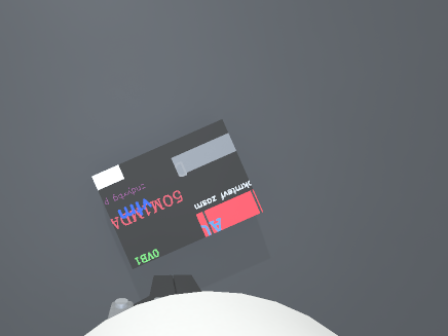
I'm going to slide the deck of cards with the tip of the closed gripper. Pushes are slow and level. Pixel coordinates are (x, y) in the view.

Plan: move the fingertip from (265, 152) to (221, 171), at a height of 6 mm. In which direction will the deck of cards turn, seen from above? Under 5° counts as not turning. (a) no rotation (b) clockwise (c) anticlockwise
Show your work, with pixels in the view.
In the view, it goes mostly left.
The center of mass is at (176, 192).
The push's line passes through the center of mass.
Pushing left, through the center of mass, slides it with almost no turn.
Answer: a
